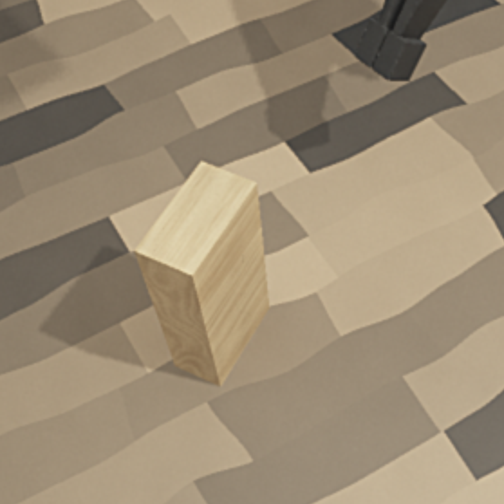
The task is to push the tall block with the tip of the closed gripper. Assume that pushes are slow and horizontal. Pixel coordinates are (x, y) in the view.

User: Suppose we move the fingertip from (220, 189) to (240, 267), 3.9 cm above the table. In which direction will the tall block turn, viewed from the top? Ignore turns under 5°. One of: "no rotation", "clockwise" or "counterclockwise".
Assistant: clockwise
